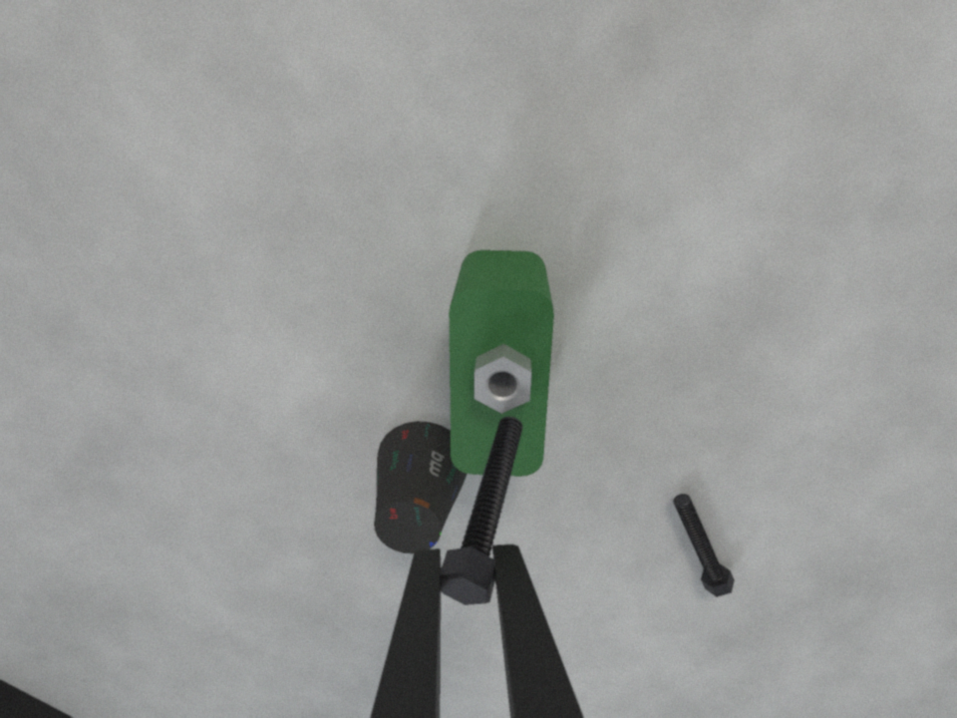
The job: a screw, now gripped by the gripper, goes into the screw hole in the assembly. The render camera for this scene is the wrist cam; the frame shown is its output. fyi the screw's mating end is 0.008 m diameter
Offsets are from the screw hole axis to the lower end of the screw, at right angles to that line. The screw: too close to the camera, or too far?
Too far
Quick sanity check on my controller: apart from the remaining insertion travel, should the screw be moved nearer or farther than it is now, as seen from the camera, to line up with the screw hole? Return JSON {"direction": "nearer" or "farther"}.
{"direction": "nearer"}
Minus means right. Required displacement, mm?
3 mm
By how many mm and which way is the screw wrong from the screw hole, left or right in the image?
3 mm right
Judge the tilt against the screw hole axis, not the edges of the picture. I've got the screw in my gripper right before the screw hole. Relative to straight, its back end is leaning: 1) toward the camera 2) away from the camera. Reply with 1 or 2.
2
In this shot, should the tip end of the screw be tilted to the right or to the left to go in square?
It should be tilted to the left.
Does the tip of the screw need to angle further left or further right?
Further left
